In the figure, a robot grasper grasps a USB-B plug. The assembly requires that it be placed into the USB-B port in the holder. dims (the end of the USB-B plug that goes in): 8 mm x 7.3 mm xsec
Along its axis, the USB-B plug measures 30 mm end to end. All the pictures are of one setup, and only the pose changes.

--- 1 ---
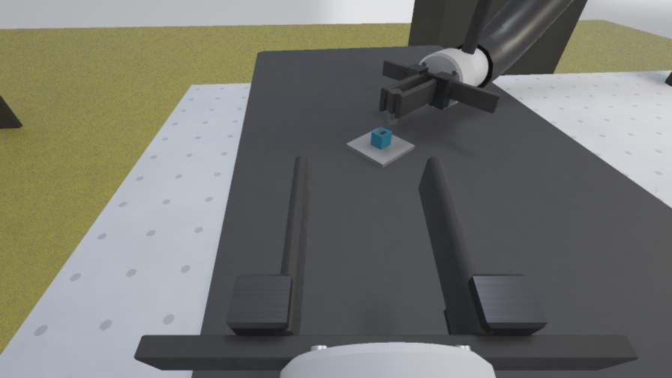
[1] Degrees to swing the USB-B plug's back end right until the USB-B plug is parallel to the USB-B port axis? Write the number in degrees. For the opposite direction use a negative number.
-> 0.6
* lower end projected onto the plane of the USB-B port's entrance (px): (389, 133)
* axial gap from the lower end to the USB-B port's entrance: 12.0 mm

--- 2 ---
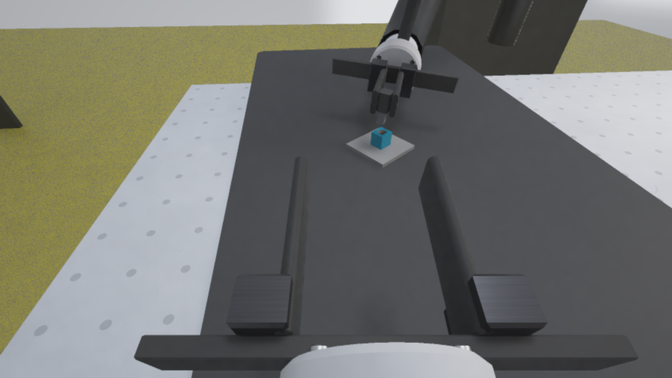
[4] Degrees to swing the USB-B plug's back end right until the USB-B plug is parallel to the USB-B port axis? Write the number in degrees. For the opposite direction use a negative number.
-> -3.5
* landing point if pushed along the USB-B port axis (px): (379, 132)
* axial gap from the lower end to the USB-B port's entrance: 11.2 mm

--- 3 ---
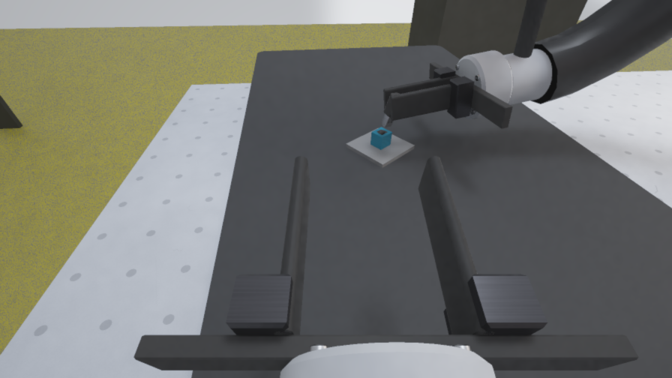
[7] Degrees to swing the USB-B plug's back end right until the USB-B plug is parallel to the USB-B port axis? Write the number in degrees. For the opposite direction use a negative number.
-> -14.7
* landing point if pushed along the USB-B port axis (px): (384, 134)
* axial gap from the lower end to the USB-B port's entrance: 9.6 mm

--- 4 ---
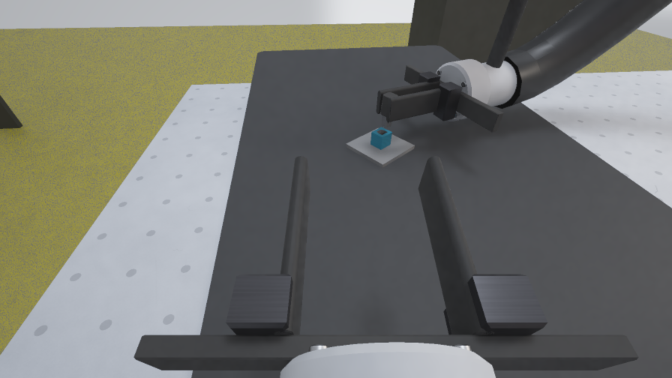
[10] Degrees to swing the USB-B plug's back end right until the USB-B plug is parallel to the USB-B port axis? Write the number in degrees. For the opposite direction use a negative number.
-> -2.1
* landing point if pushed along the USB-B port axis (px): (384, 133)
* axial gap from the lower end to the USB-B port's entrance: 8.1 mm

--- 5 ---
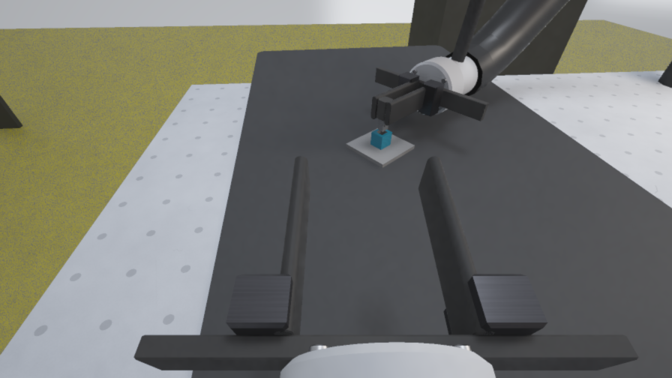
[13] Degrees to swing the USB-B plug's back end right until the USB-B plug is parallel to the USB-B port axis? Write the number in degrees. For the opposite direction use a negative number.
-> 0.0
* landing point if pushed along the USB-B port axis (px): (381, 132)
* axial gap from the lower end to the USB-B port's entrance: 2.9 mm

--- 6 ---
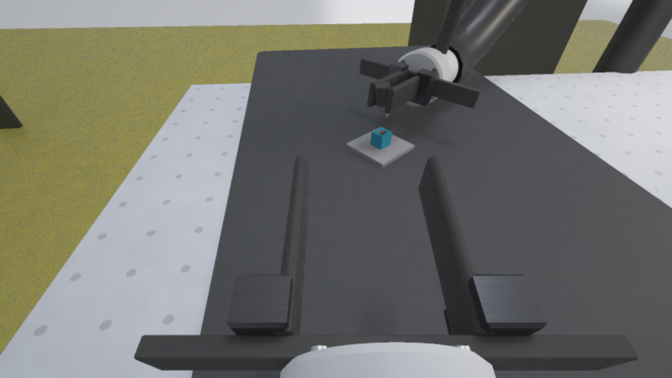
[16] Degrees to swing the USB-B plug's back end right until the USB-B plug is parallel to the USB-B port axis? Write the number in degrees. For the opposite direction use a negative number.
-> 8.9
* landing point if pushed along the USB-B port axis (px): (382, 132)
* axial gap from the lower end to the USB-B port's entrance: 18.1 mm

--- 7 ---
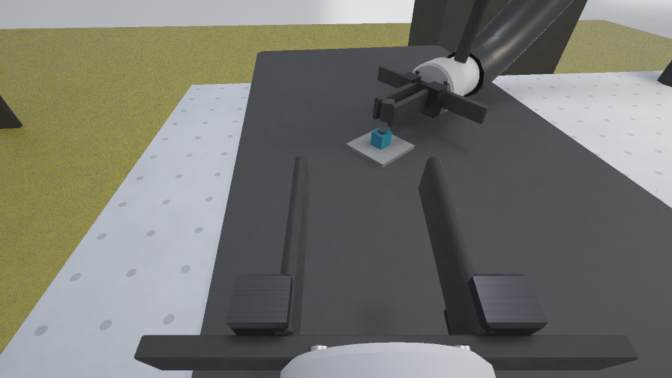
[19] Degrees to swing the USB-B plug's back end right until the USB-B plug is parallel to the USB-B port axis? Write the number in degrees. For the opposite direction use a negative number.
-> 0.1
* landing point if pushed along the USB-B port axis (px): (384, 130)
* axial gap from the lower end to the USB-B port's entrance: 0.2 mm

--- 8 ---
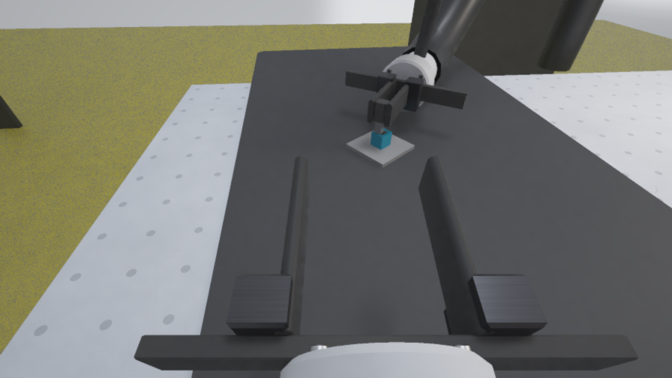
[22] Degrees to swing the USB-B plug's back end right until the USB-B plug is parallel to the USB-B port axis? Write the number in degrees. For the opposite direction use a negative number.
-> -1.9
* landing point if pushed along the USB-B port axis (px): (378, 133)
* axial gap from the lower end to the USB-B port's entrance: 2.1 mm
